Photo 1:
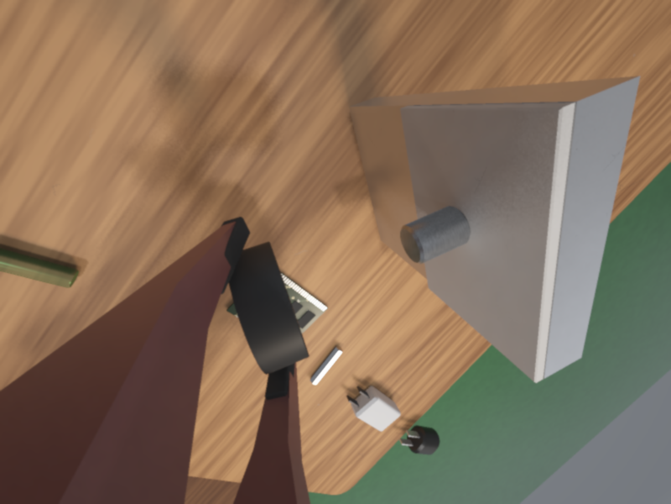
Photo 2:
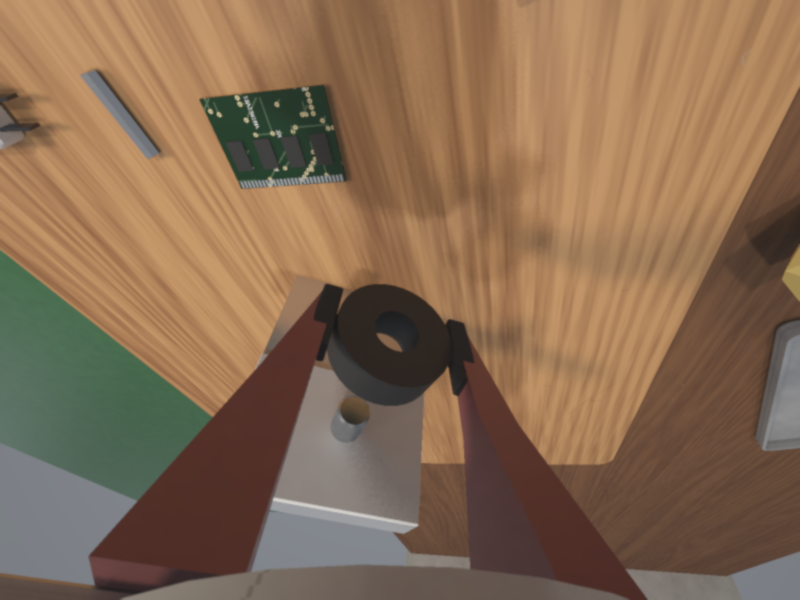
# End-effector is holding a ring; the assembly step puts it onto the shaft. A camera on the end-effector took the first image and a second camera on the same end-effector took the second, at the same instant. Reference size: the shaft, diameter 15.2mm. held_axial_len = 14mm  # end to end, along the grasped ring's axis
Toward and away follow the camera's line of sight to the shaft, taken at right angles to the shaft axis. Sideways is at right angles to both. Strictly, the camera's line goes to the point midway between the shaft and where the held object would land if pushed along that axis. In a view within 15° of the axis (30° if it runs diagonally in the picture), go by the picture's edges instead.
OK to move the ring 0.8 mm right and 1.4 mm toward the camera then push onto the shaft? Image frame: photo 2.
Not yet. Tilt the ring's rear end 4.7° left, pivoting on its leading end. Then make that move, and slide it straight on.
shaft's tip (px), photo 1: [409, 245]
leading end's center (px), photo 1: [289, 297]
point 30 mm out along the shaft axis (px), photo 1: [334, 279]
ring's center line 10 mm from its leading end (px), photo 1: [260, 308]
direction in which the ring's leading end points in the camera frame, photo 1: [0.93, -0.32, 0.19]
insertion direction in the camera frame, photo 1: [0.91, -0.39, 0.15]
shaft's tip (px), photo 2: [354, 410]
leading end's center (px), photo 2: [382, 352]
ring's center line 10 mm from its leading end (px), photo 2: [392, 337]
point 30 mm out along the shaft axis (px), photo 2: [371, 378]
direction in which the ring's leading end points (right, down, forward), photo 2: [-0.39, 0.61, 0.69]
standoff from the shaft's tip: 46.4 mm
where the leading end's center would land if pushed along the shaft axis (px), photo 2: [354, 407]
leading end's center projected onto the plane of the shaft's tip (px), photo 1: [407, 244]
